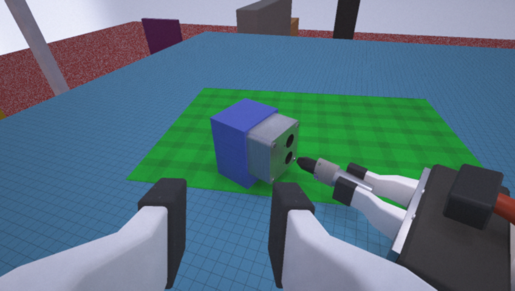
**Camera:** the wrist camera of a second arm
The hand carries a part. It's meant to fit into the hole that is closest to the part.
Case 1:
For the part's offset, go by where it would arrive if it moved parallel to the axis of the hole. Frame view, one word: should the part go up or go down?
down
